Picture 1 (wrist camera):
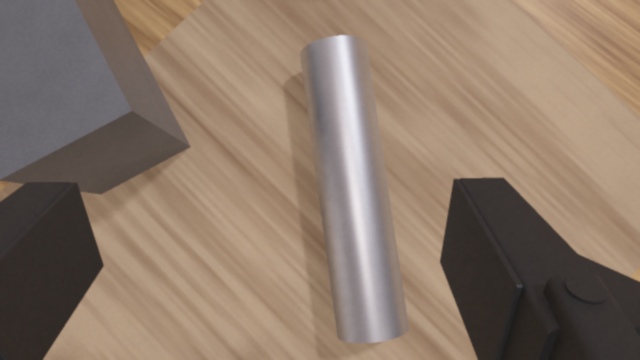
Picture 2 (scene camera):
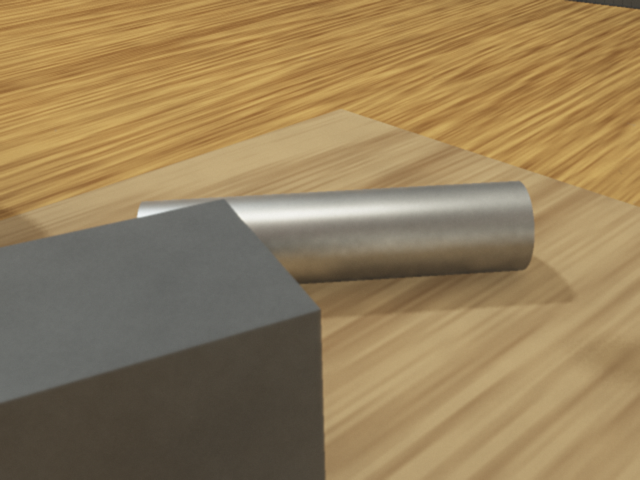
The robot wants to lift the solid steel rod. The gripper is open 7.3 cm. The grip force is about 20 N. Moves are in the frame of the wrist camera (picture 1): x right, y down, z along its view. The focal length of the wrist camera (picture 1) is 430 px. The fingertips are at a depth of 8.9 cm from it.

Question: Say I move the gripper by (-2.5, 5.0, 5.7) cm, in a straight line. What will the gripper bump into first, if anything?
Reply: Nothing

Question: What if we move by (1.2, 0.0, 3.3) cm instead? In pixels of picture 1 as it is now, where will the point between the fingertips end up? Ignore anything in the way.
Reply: (324, 212)

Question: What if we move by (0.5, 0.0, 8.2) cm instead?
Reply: (306, 202)
